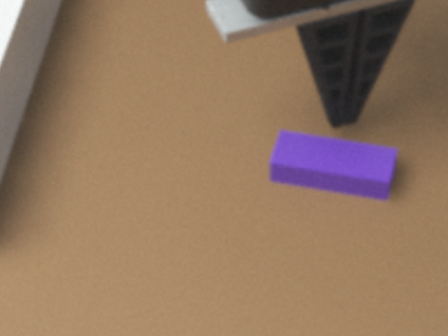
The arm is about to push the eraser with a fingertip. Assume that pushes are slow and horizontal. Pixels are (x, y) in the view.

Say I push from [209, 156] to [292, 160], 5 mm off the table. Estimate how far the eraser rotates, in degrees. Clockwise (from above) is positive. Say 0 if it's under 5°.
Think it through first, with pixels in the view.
In the view, it goes mostly right.
The center of mass is at [333, 165].
The push's line passes through the center of mass.
Pushing right, through the center of mass, slides it with almost no turn.
Answer: 0
